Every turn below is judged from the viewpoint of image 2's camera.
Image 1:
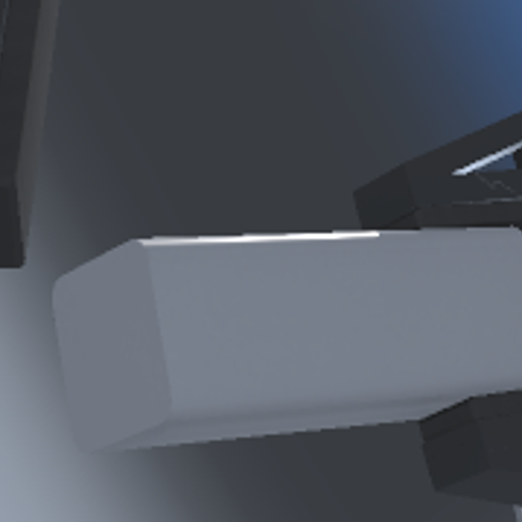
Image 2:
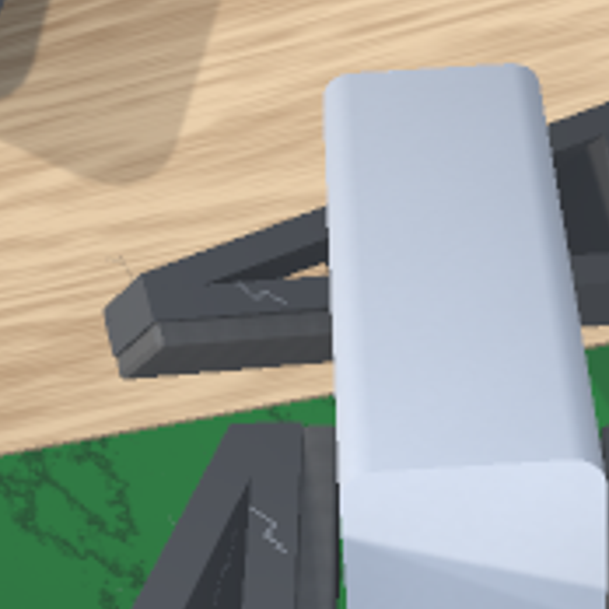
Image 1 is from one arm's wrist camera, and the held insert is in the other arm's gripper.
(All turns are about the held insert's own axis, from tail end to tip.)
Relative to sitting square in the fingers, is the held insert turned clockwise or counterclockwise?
Counterclockwise
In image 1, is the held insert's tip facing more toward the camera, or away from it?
Toward
